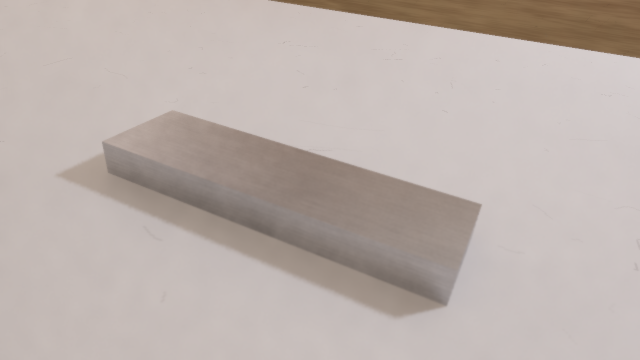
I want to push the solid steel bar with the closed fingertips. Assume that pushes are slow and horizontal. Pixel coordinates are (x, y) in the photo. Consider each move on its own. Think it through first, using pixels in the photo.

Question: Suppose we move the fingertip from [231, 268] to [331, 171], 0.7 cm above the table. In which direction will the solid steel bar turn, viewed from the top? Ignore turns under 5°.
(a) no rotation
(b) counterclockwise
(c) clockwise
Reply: Center of mass: [280, 187]
Looking along the push, its line passes 1.1 cm right of the center of mass.
Pushing on the right turns it counterclockwise.
Answer: b

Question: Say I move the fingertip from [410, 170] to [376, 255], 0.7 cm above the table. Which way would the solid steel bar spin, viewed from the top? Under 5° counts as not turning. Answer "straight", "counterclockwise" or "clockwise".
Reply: Center of mass: [280, 187]
Looking along the push, its line passes 4.2 cm left of the center of mass.
Pushing on the left turns it clockwise.
Answer: clockwise

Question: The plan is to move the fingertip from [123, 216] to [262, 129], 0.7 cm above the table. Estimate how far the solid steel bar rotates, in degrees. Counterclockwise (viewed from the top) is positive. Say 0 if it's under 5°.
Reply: Center of mass: [280, 187]
Looking along the push, its line passes 3.3 cm left of the center of mass.
Pushing on the left turns it clockwise.
Answer: -46
